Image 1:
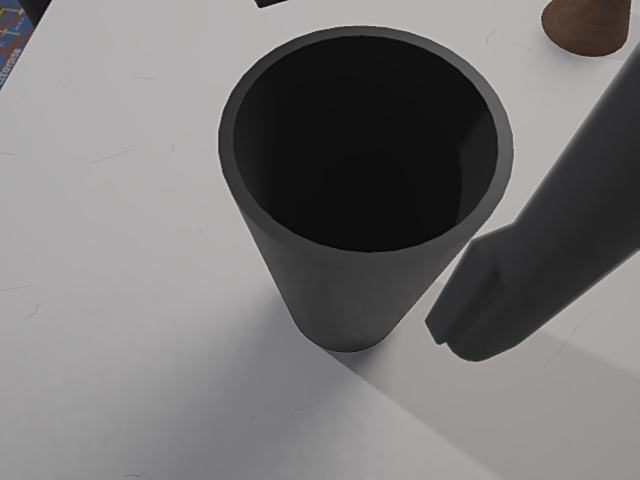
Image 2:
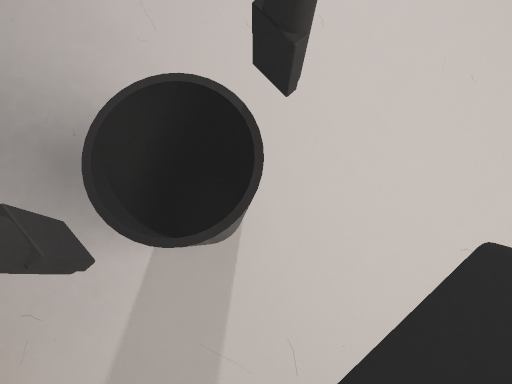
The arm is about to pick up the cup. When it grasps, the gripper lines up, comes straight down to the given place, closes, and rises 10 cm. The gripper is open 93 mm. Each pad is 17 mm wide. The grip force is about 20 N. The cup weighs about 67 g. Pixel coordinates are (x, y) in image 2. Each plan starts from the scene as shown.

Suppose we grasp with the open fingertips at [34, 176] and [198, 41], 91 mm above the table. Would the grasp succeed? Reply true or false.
false

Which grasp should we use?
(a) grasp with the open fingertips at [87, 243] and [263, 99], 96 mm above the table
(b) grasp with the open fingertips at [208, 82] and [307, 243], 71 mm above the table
(a)

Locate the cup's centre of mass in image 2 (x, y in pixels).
[195, 189]

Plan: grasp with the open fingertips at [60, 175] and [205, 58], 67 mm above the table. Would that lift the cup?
No

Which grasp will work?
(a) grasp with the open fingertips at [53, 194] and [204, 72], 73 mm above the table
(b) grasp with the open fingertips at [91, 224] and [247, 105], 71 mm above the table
(b)

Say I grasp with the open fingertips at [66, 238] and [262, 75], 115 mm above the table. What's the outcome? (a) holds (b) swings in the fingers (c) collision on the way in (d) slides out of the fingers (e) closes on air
e
